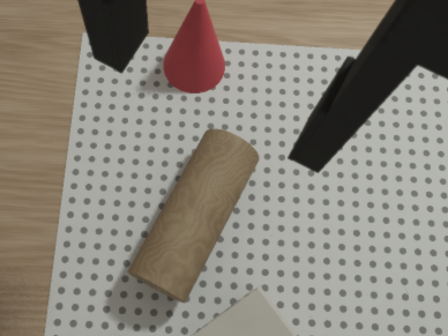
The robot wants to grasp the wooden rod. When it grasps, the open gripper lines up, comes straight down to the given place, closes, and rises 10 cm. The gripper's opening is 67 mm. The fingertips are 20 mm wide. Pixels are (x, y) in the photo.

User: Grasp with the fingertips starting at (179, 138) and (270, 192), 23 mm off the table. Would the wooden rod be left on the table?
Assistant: No.
